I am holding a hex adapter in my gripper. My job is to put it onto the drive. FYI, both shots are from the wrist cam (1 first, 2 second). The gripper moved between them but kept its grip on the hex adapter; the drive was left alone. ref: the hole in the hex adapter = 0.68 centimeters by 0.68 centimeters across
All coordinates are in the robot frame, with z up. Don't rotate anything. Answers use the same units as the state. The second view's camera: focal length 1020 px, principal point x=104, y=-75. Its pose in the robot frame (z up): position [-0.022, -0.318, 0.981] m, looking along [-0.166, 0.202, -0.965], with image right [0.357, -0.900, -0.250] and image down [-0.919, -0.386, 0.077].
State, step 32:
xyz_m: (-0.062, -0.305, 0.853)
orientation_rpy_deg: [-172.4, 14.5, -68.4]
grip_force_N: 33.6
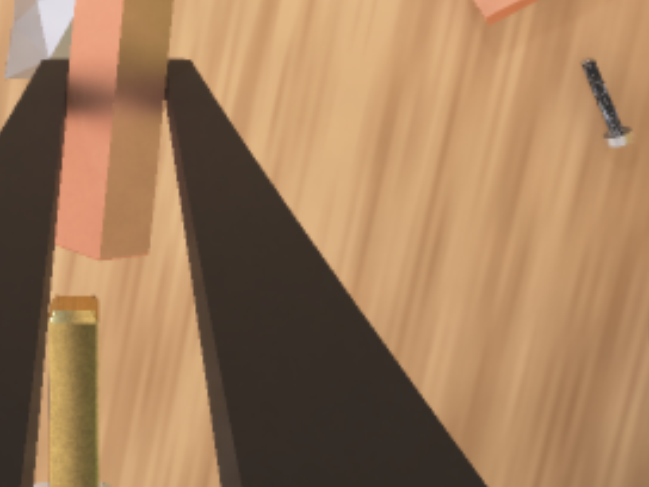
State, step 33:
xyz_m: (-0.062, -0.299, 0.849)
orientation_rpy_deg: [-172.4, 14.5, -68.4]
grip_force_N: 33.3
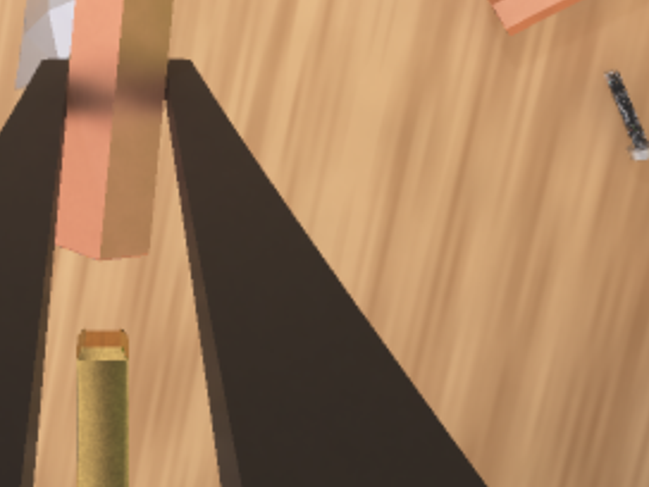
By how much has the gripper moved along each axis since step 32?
(0.000, 0.006, -0.004)

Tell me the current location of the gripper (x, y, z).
(-0.062, -0.299, 0.849)
